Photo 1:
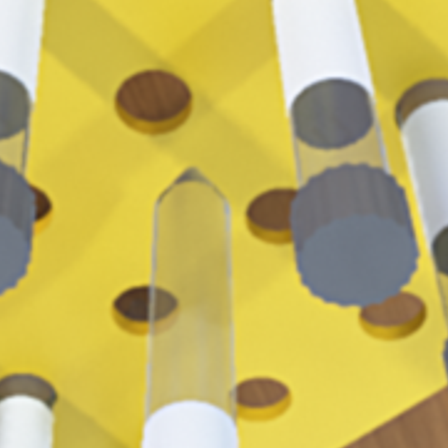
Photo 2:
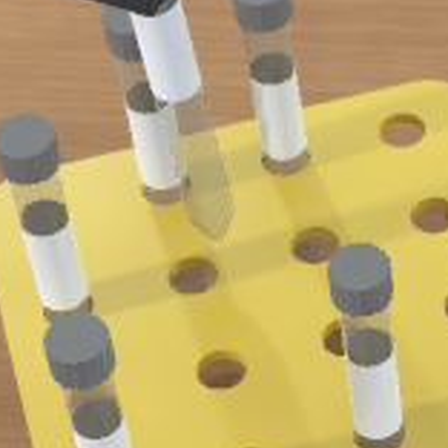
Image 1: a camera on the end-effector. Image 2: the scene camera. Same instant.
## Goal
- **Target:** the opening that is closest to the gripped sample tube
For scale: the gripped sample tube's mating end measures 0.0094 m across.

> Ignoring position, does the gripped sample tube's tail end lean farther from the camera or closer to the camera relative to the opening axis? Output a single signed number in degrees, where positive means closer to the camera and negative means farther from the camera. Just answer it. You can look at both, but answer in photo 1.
3

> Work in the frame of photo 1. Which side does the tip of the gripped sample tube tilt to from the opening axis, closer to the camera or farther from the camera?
Farther

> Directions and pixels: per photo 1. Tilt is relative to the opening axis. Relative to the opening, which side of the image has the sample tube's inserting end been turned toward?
Right

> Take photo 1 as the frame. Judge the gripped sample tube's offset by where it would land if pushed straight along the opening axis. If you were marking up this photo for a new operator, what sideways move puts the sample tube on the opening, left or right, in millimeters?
Left, 4.6 mm

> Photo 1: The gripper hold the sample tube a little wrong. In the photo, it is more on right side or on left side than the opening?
Right side

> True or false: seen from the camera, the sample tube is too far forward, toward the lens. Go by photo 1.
False

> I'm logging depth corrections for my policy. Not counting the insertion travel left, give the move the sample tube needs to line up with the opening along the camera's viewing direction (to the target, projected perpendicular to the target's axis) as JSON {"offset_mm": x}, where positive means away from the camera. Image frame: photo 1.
{"offset_mm": -4.6}
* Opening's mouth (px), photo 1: [153, 103]
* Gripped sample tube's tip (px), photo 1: [192, 173]
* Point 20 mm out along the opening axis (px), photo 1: [155, 197]
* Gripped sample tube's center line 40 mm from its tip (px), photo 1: [190, 389]
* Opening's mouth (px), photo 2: [193, 275]
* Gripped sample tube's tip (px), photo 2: [218, 237]
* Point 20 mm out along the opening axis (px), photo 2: [180, 213]
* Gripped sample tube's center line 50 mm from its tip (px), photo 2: [173, 73]
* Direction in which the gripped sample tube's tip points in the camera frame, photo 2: [0.00, 0.64, 0.76]
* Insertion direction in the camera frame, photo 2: [-0.05, 0.65, 0.75]
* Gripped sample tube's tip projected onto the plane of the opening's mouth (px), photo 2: [223, 266]
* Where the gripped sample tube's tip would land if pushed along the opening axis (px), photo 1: [190, 131]
